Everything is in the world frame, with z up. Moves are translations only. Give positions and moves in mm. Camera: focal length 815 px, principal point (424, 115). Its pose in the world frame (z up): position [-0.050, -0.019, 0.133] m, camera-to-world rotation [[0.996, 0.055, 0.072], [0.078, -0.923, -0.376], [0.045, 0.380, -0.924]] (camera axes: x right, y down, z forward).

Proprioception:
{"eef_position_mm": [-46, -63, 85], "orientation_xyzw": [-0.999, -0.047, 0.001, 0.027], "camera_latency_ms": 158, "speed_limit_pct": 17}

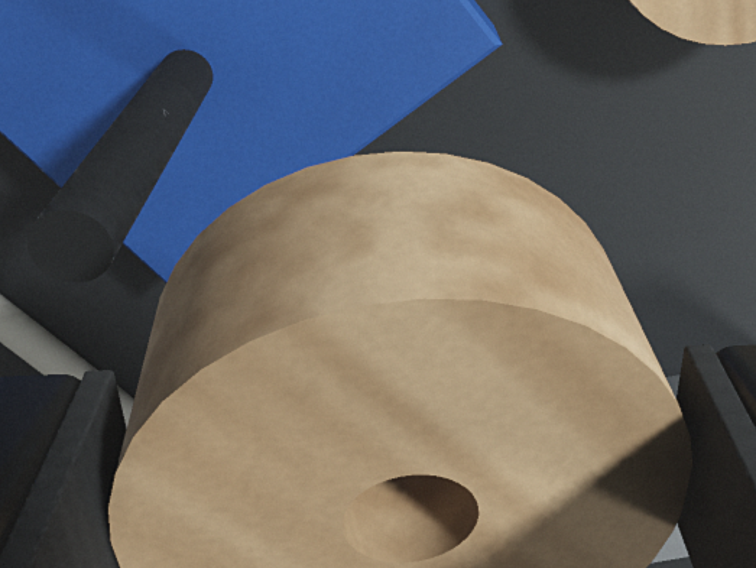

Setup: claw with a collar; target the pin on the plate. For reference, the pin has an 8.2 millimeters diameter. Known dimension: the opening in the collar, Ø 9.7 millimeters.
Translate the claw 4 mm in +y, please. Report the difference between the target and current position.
[0, 4, 0]

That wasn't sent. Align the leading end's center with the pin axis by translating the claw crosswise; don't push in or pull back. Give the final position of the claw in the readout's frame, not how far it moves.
[-77, -62, 85]

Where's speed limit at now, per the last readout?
17%
